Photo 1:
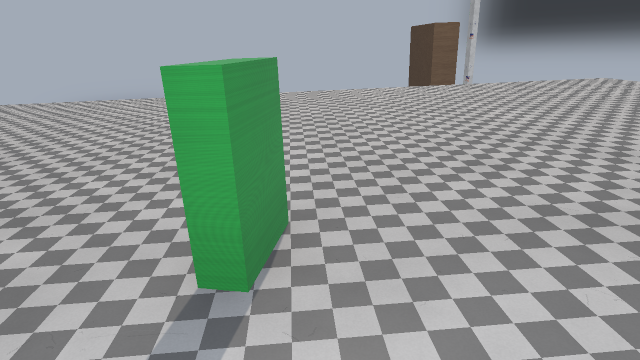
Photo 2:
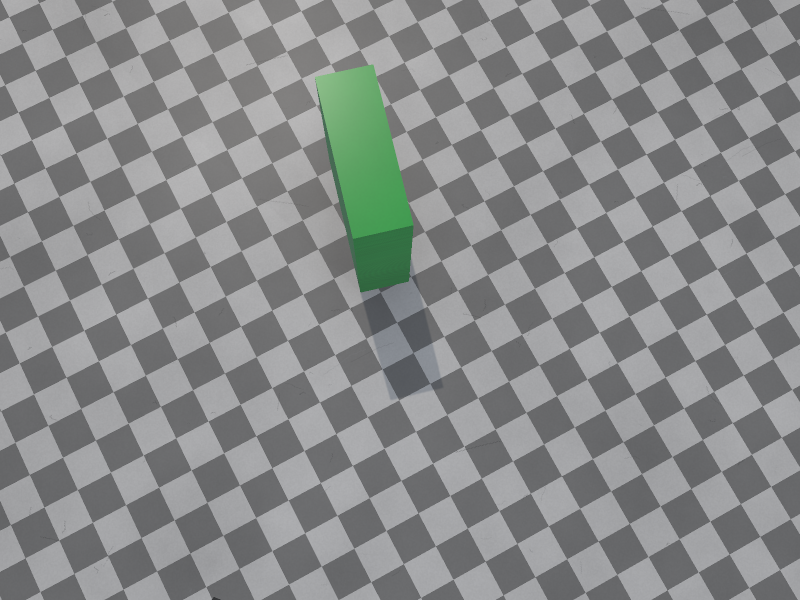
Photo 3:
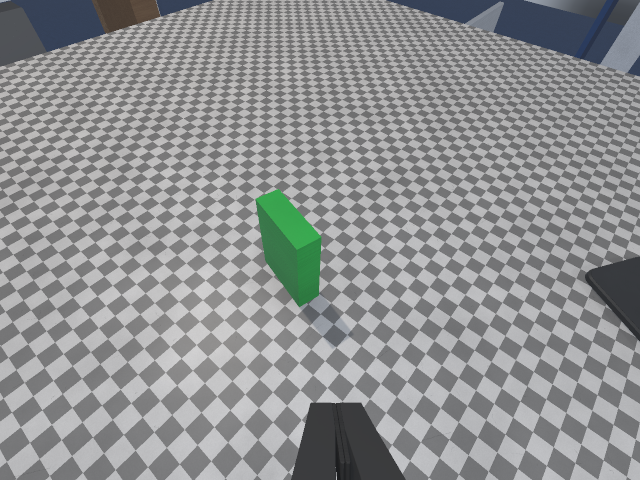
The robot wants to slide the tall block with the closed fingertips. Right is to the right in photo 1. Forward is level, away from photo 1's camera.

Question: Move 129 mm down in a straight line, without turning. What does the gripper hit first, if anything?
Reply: Nothing
